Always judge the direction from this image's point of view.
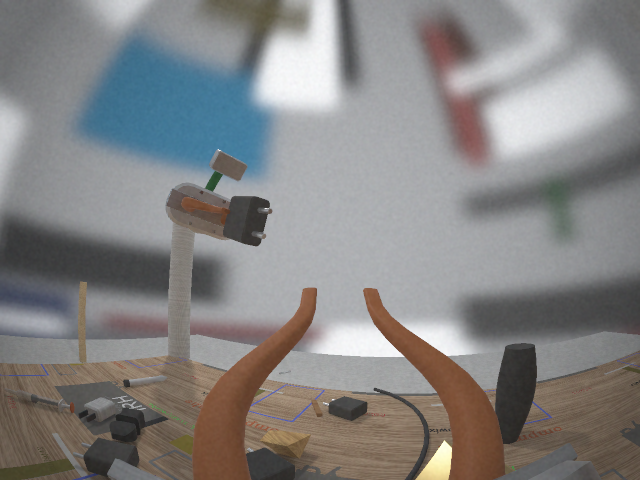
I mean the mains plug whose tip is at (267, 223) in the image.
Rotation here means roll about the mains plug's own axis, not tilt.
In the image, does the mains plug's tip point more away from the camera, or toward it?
Toward
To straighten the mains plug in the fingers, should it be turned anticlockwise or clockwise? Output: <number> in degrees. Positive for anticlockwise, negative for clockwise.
-6
